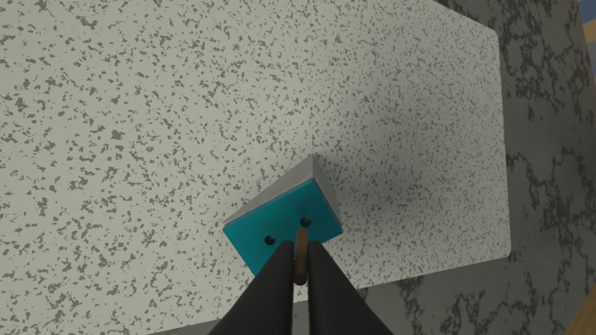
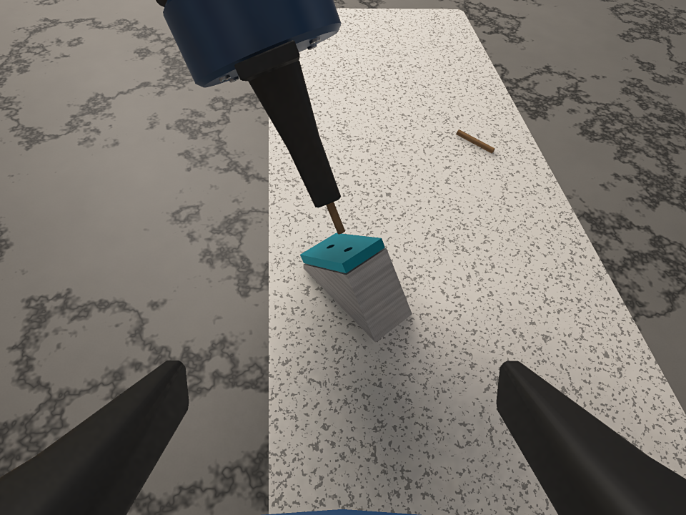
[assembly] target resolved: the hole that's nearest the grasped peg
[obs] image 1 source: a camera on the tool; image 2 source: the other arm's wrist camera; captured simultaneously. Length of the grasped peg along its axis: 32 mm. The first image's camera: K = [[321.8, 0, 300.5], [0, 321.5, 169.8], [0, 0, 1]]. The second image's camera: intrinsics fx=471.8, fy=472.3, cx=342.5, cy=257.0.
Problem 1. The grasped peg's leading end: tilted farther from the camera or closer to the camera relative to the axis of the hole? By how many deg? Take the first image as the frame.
0.0°
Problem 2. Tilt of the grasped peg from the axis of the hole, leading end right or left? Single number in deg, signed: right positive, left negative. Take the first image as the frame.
0.7
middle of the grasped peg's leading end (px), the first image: [301, 232]
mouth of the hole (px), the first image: [305, 222]
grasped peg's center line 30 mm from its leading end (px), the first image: [300, 275]
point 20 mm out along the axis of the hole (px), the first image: [305, 245]
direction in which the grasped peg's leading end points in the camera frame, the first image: [0.02, -0.28, 0.96]
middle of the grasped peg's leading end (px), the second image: [341, 232]
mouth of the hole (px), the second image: [348, 249]
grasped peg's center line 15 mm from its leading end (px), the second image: [331, 206]
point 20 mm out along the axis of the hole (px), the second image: [334, 216]
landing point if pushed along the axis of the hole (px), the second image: [348, 248]
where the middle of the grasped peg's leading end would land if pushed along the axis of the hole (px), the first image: [302, 221]
